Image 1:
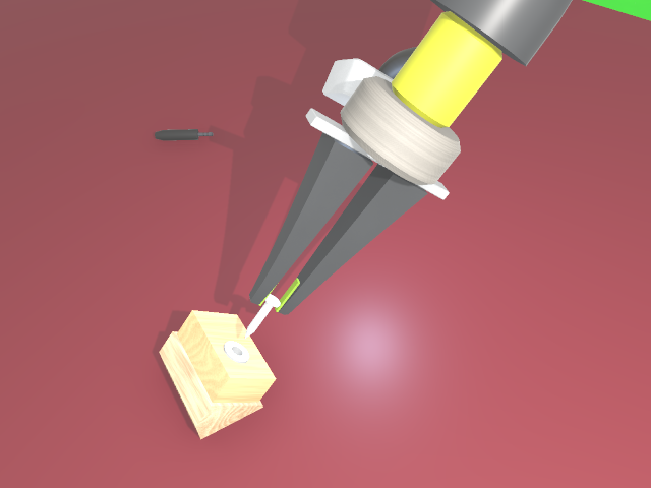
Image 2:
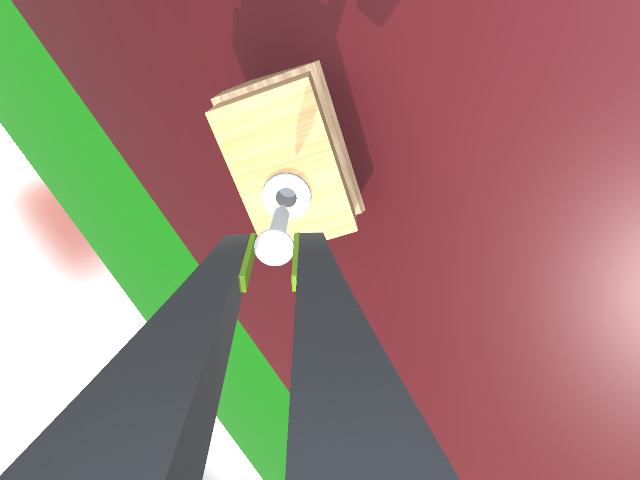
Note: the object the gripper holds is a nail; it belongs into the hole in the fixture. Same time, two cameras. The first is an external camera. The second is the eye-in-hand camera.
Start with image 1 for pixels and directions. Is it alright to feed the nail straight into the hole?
Yes. It's lined up and straight, so slide it straight in.
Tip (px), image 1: x=244, y=338
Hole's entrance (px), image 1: x=237, y=350
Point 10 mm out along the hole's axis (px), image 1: x=245, y=339
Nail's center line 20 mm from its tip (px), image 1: x=260, y=316
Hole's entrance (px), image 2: x=286, y=197
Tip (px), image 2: x=283, y=205
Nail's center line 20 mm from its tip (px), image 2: x=278, y=228
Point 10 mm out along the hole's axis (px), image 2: x=284, y=207
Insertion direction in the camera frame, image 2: [0.01, -0.43, 0.90]
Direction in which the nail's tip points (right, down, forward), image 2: [0.00, -0.43, 0.90]
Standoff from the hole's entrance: 10.5 mm
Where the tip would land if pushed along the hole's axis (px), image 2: x=285, y=195
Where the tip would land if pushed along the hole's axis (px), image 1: x=236, y=349
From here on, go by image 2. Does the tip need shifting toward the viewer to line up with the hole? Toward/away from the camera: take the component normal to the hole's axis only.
No
